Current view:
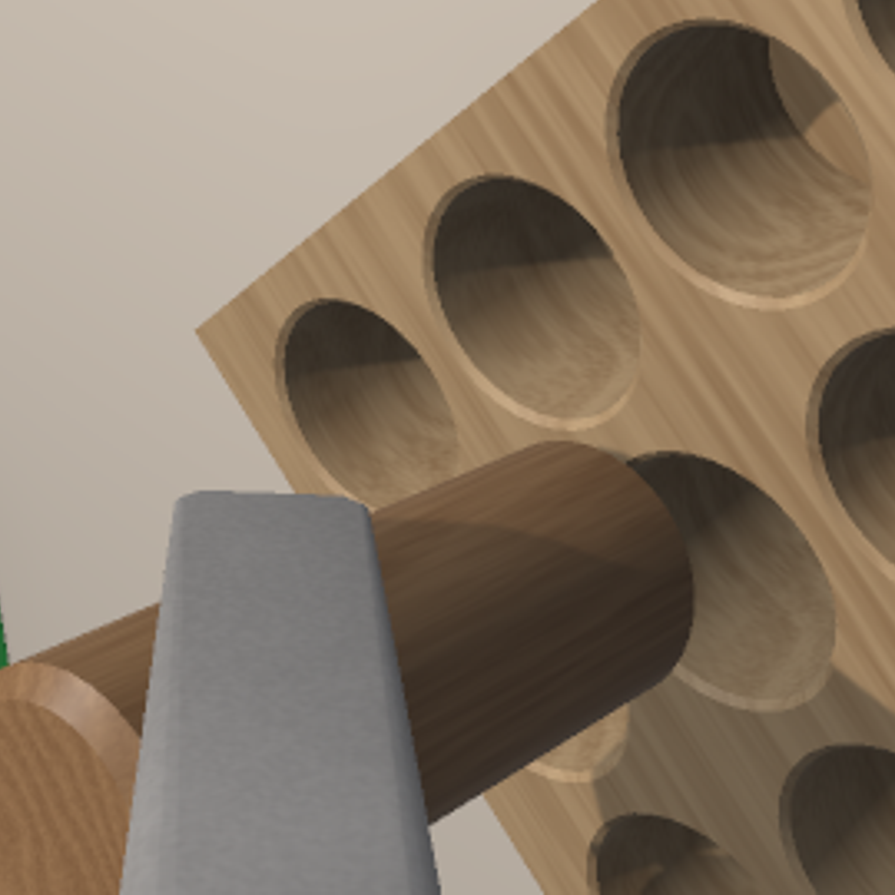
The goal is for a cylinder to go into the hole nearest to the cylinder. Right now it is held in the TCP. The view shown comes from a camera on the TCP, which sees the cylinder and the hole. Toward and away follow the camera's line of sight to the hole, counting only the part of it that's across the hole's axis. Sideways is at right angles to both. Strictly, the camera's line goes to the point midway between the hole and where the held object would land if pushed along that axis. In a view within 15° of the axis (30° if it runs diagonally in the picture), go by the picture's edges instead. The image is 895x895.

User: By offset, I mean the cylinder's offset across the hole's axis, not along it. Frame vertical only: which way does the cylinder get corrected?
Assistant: Toward the bottom
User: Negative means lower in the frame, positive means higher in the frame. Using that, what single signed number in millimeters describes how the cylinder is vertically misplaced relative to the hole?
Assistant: +8.1 mm
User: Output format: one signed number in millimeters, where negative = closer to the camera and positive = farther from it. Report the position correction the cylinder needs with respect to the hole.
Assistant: -6.2
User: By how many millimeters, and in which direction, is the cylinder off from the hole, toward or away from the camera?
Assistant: 6.2 mm away from the camera
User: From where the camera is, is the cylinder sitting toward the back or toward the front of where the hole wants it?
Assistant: back
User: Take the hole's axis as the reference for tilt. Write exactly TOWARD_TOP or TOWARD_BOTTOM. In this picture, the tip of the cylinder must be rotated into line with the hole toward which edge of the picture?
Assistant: TOWARD_TOP
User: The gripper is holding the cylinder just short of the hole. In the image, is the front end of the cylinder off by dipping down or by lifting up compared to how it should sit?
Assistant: down
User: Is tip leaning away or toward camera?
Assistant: away
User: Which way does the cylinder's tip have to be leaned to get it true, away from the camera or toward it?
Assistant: Toward
